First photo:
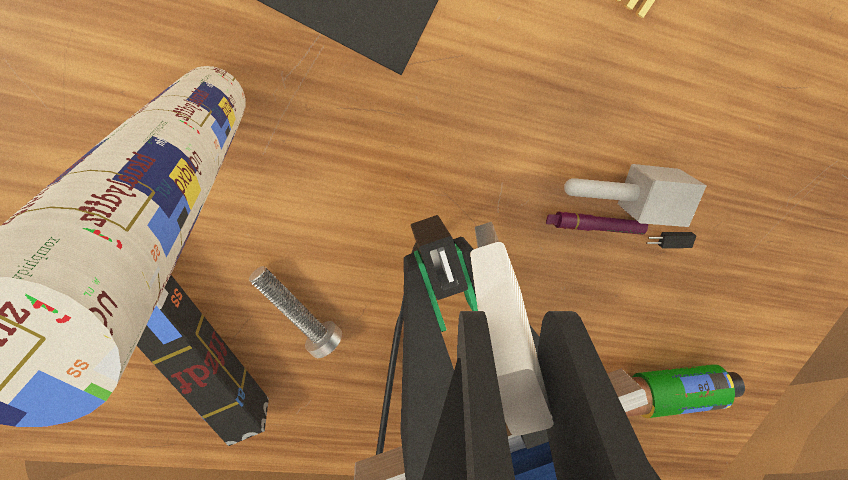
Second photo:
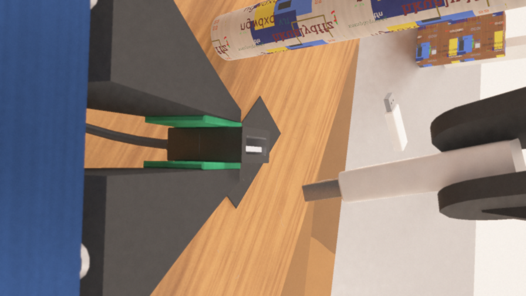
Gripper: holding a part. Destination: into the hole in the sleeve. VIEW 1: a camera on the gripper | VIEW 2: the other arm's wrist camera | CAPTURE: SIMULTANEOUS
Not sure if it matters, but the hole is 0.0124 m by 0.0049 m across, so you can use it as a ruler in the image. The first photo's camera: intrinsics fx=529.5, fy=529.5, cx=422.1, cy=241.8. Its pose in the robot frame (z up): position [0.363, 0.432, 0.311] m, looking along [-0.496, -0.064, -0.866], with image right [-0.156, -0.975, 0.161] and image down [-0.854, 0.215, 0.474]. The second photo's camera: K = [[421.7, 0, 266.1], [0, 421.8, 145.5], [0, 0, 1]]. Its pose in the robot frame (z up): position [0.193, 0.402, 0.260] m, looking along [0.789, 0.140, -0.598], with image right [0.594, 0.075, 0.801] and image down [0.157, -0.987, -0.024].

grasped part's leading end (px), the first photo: (490, 243)
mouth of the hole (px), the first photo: (444, 268)
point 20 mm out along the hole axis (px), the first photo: (457, 296)
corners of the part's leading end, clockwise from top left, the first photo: (474, 226), (491, 220), (505, 258), (488, 264)
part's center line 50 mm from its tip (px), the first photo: (521, 403)
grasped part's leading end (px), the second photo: (314, 190)
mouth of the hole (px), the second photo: (256, 145)
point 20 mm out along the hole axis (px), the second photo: (326, 146)
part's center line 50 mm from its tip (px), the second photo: (518, 158)
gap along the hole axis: 14 mm
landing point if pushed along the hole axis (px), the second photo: (268, 188)
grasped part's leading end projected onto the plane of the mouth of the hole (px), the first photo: (477, 228)
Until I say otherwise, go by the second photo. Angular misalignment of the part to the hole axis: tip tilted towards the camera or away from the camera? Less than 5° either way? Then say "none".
away
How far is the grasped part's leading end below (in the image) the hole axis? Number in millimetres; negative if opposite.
+12
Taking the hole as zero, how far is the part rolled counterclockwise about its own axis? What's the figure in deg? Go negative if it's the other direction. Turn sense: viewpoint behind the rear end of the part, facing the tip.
+5
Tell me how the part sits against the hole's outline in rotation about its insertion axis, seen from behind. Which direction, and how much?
Counterclockwise, 5 degrees
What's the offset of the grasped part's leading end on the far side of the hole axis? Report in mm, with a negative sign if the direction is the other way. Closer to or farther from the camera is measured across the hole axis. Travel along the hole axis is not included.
+8
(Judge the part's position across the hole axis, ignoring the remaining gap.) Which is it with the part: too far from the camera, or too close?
Too far from the camera, 8 mm.
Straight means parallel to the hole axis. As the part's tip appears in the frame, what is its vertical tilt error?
Tip tilted down
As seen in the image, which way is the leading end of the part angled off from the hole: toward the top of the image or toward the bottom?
bottom
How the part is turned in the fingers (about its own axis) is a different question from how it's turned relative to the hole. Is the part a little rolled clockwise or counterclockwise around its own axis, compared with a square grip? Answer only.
counterclockwise
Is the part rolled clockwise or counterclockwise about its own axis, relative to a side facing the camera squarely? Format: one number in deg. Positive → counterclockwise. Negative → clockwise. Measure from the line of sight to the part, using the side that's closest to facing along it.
+3
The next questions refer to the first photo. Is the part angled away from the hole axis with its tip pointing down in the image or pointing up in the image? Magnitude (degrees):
up, 16°
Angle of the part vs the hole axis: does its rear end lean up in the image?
no
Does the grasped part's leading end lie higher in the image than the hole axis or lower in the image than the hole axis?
higher
